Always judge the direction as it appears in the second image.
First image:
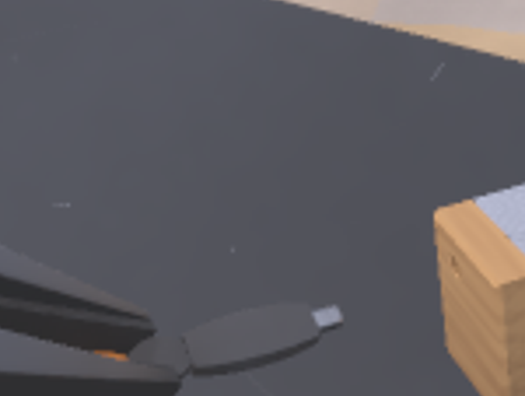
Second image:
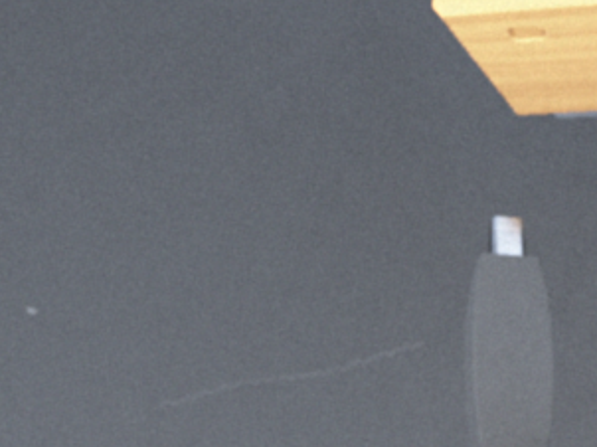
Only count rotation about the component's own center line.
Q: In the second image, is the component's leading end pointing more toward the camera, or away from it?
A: Away
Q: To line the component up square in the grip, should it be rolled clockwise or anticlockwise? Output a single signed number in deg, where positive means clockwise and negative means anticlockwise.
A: -14.2
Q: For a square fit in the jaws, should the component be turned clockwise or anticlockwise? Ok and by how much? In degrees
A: Anticlockwise, 14.2°
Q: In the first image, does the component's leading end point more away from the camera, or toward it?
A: Away
